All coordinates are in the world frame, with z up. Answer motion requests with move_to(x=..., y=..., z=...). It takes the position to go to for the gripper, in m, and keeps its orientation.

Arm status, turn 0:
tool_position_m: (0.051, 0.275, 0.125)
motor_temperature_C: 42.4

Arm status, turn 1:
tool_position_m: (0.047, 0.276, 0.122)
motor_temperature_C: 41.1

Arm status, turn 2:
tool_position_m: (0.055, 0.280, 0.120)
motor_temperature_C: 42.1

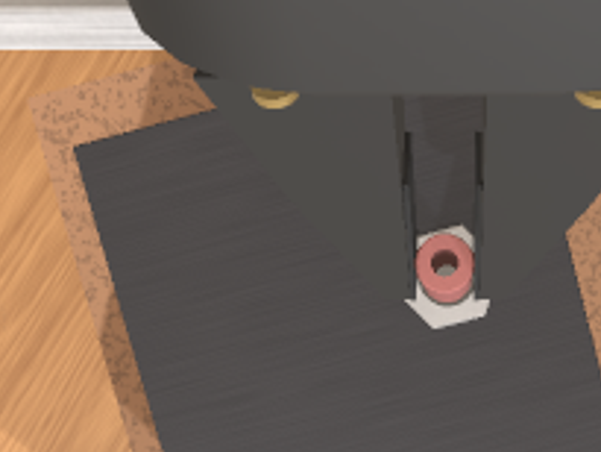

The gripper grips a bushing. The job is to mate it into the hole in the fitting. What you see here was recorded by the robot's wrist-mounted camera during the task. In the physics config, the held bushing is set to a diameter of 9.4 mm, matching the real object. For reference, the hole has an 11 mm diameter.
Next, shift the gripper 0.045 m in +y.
move_to(x=0.055, y=0.325, z=0.120)
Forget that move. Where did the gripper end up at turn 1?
(0.047, 0.276, 0.122)
